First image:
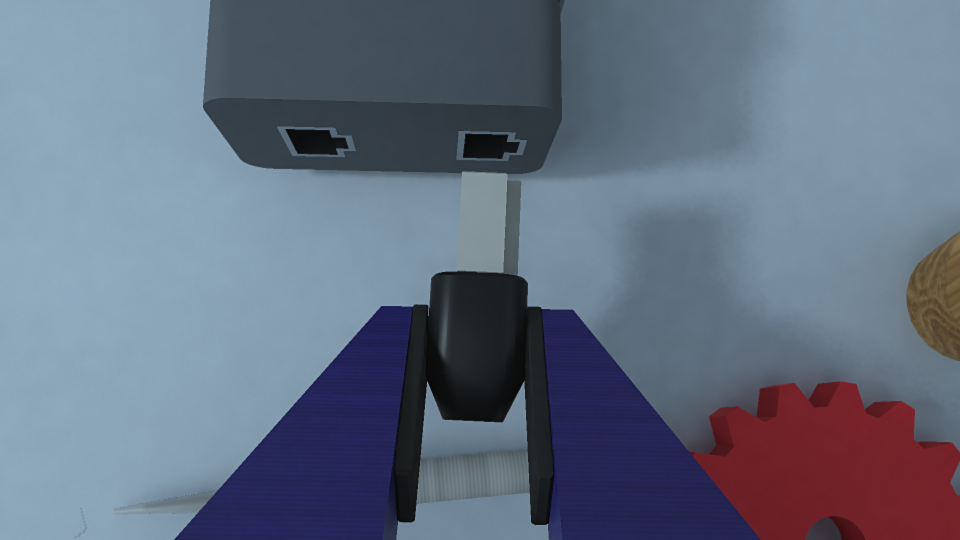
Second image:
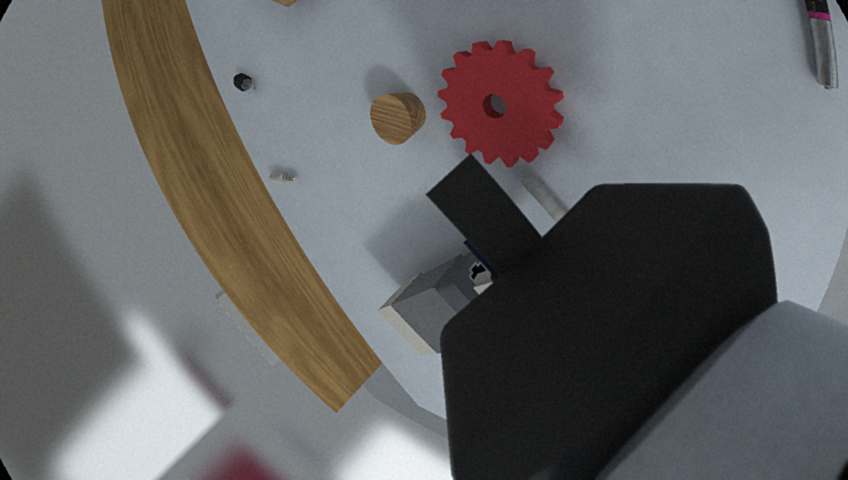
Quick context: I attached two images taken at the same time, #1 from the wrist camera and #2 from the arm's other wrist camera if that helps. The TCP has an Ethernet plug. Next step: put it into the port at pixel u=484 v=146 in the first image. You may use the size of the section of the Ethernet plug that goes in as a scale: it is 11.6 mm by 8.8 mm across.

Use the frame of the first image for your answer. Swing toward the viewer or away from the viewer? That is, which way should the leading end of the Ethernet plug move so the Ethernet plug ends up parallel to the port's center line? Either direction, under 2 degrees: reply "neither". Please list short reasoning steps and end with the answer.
If it were straight, the Ethernet plug would be seen about 73° from end-on
It's seen about 73° from end-on
Its tail end leans 73 - 73 = 0°
=> neither
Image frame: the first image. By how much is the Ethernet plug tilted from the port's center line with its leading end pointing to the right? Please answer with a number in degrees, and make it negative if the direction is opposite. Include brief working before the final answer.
Leading end at (484, 183)
30 mm back along its center line: (474, 382)
If it were straight, that would be at (483, 382)
The difference has a component of 8.7 px to the left
At about 6.89 px/mm, that's 8.7 / 6.89 = 1.3 mm
Its tail end leans asin(1.3 / 30) = 2° that way, so its leading end points to the right
=> 2
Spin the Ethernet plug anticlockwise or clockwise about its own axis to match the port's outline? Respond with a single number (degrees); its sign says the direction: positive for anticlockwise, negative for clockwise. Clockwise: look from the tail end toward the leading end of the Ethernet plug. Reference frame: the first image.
-3
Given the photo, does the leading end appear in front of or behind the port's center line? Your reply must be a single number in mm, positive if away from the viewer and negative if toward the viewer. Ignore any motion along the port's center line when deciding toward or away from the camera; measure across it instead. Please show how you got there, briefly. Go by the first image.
The first image: leading end at (484, 183), port at (484, 146)
The second image: leading end at (481, 284), port at (479, 274)
Let g be the gap along the axis, d the offset away from the first image's camera, and s the offset to the right in the first image
s ≈ 0.0 mm
In the first image it looks 5.6 mm out along the axis: 0.94 g + 0.34 d = 5.6
In the second image it looks 5.5 mm across the axis (down is positive): -0.46 d - 0.89 s = 5.5
Solving: g = 10.3 mm, d = -12.0 mm
=> -12.0
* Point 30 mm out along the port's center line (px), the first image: (483, 322)
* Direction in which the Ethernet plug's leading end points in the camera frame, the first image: [0.05, -0.98, 0.18]
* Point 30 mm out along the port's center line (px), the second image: (516, 258)
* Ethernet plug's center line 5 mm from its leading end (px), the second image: (488, 282)
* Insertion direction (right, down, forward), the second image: [-0.48, 0.35, 0.81]
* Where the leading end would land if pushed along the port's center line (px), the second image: (470, 288)
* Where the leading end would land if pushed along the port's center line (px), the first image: (484, 120)
